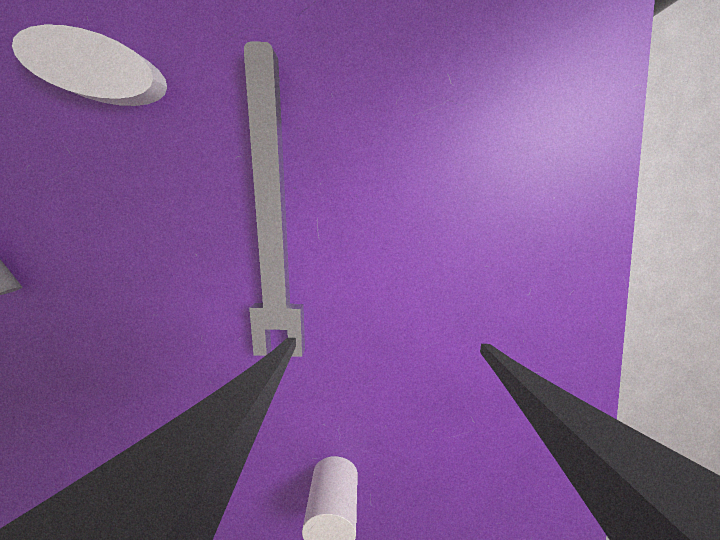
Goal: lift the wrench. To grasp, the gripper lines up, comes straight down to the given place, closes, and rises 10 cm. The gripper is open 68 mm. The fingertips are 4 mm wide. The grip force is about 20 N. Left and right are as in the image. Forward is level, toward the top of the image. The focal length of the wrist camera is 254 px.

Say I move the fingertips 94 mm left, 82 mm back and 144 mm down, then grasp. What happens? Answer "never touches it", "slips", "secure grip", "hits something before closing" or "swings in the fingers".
swings in the fingers
